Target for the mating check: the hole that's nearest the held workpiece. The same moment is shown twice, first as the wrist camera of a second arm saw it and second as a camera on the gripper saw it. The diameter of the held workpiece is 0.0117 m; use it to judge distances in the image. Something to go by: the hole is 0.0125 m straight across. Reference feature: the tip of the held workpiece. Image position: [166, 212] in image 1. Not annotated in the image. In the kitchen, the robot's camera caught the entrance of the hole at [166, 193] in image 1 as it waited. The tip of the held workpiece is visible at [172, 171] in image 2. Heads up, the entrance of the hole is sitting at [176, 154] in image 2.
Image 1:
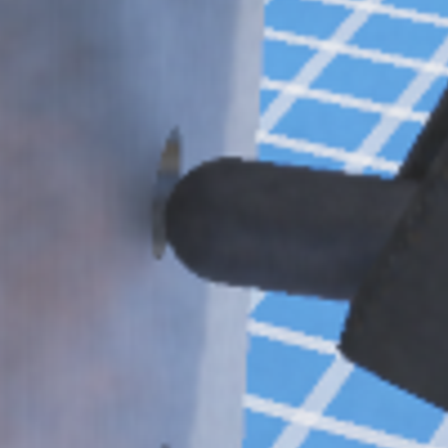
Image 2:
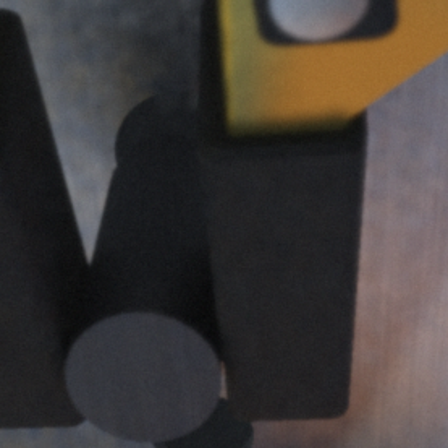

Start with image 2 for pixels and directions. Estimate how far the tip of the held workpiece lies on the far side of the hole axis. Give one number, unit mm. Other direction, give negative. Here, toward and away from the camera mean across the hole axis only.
1.8
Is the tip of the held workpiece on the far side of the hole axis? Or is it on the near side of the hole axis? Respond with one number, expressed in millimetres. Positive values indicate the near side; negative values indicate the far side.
-1.8
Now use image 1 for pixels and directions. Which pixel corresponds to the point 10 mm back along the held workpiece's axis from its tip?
[275, 227]
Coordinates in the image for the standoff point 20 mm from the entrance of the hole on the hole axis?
[388, 225]
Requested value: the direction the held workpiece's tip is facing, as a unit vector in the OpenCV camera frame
[-0.93, -0.11, 0.34]
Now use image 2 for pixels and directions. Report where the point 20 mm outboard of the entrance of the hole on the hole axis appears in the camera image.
[161, 254]
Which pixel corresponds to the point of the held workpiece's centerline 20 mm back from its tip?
[158, 271]
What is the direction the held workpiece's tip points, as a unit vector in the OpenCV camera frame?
[0.07, -0.65, 0.76]
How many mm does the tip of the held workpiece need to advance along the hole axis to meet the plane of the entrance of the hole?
0.2 mm
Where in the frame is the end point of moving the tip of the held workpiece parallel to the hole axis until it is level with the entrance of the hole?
[172, 170]
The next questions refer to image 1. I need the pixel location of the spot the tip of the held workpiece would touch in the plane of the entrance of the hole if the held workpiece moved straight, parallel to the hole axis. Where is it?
[164, 212]
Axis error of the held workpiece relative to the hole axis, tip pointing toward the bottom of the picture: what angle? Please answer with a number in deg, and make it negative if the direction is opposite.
1
